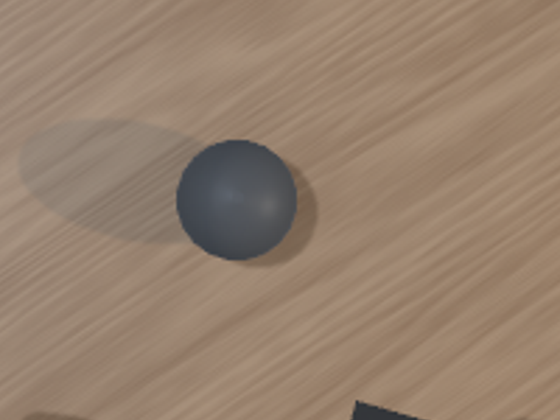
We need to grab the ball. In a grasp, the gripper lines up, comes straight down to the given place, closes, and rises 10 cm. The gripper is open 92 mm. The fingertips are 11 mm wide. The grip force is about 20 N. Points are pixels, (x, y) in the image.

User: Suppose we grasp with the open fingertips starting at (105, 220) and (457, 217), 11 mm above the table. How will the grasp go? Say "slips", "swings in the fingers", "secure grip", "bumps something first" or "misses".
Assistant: secure grip
